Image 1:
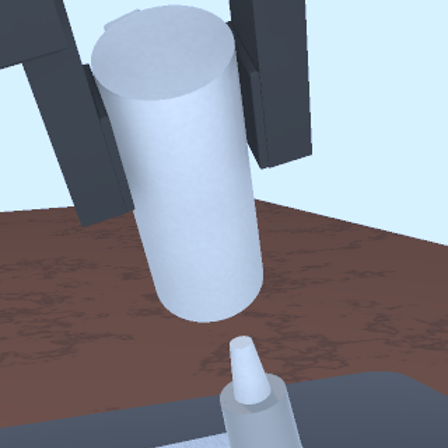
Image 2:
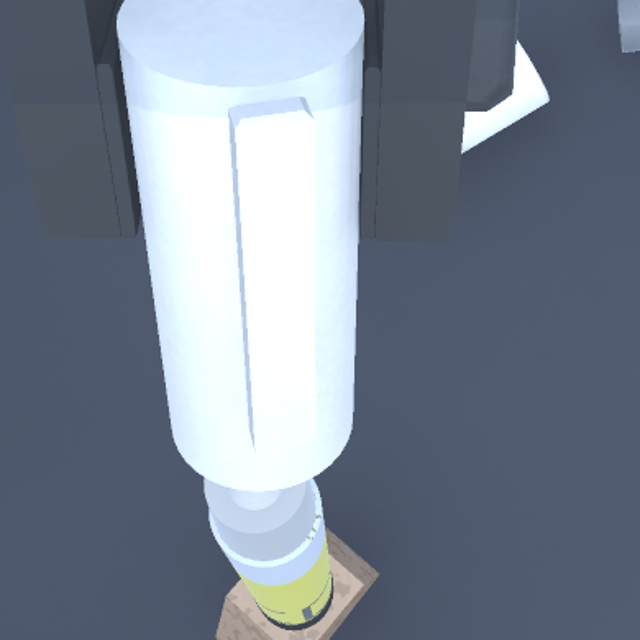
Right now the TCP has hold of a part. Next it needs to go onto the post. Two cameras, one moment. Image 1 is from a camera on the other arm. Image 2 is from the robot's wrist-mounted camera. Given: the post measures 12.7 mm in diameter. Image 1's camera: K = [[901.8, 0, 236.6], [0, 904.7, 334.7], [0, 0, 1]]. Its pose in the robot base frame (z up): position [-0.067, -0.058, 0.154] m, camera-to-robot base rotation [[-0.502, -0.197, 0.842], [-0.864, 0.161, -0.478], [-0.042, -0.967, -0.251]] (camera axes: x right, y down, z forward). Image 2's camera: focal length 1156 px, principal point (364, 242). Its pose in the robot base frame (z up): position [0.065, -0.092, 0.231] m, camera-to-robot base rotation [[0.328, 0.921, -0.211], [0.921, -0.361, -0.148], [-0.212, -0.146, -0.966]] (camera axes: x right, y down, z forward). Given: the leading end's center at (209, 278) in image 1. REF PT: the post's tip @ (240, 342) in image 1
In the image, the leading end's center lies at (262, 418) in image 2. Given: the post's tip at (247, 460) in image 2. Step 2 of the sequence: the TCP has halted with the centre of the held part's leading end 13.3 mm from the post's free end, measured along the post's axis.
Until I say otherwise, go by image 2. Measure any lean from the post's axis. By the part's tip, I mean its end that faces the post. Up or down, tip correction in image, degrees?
Up 24°
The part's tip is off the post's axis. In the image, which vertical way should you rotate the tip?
Up
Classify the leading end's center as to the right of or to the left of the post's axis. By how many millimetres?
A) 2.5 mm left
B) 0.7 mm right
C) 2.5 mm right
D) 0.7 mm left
C
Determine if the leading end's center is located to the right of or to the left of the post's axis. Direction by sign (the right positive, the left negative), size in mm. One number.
+2.5
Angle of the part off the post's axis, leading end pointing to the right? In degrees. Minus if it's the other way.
-1
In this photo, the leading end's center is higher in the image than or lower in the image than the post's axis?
higher
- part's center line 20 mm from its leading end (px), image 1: (190, 188)
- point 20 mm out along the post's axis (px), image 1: (214, 233)
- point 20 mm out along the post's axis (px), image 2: (227, 406)
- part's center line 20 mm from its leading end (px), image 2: (254, 261)
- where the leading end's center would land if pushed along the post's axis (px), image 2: (272, 452)
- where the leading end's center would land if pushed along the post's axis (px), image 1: (227, 349)
